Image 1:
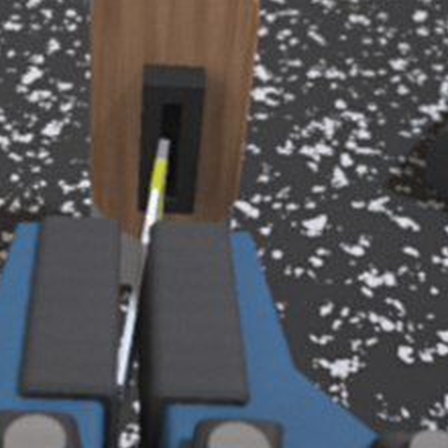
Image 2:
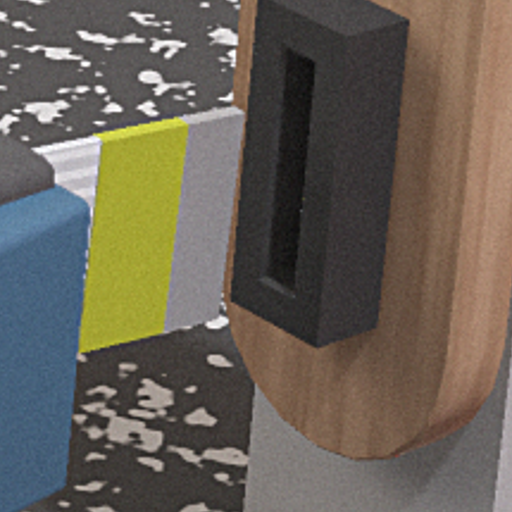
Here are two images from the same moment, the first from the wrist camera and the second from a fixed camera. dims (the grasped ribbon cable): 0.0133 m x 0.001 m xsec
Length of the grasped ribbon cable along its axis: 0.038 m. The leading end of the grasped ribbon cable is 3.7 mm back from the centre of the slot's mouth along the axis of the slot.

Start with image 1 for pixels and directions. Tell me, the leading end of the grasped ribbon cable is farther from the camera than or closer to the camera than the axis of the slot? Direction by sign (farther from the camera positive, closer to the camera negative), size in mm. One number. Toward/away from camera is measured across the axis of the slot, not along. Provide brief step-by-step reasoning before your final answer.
Image 1: tip at (160, 184), slot at (169, 153)
Image 2: tip at (226, 213), slot at (287, 172)
Let g be the gap along the axis, d the offset away from image 1's camera, and s the offset to the right in image 1
s ≈ -1.0 mm
In image 1 it looks 3.9 mm out along the axis: 0.59 g + 0.81 d + 0.01 s = 3.9
In image 2 it looks 1.3 mm across the axis (down is positive): 0.86 d + 0.51 s = 1.3
Solving: g = 3.7 mm, d = 2.1 mm
So: 2.1
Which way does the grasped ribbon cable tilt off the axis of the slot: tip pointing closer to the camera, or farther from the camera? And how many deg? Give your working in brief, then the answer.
Tip at (160, 184)
30 mm back along its center line: (127, 364)
If it were straight, that would be at (153, 371)
The difference has a component of 5.3 px closer to the camera
At about 6.74 px/mm, that's 5.3 / 6.74 = 0.8 mm
Its rear end leans asin(0.8 / 30) = 2° that way, so its tip points farther from the camera
So: Farther, 2°
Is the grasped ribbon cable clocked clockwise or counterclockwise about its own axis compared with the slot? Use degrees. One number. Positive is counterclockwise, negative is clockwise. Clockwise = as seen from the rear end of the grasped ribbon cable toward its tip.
-1
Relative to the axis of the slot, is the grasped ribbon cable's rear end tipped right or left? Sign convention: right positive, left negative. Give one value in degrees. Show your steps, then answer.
Tip at (160, 184)
30 mm back along its center line: (127, 364)
If it were straight, that would be at (153, 371)
The difference has a component of 26.2 px left
At about 10.22 px/mm, that's 26.2 / 10.22 = 2.6 mm
Its rear end leans asin(2.6 / 30) = 5° that way, so its tip points right
So: -5
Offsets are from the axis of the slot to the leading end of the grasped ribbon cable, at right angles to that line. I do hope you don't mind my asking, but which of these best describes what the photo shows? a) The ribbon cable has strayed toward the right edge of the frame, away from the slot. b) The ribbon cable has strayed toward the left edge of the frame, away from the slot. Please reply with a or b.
b
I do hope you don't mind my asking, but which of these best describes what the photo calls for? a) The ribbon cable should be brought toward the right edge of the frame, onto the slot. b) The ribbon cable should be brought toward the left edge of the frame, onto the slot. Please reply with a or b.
a
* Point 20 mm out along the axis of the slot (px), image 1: (166, 261)
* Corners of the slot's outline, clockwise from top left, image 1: (162, 104), (182, 104), (175, 198), (157, 197)
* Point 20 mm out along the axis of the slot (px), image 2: (21, 253)
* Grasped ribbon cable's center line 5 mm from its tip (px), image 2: (156, 229)
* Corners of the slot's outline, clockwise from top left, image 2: (283, 49), (312, 63), (290, 292), (262, 277)
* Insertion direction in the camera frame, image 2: [0.69, -0.18, 0.70]
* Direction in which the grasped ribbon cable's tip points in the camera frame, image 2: [0.75, -0.13, 0.65]
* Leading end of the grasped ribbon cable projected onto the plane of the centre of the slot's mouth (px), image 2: (273, 198)
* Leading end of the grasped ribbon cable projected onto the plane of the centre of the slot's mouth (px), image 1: (161, 166)
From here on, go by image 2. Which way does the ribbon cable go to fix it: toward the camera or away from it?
Toward the camera, 1.9 mm.
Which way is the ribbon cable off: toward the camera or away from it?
Away from the camera, 1.9 mm.
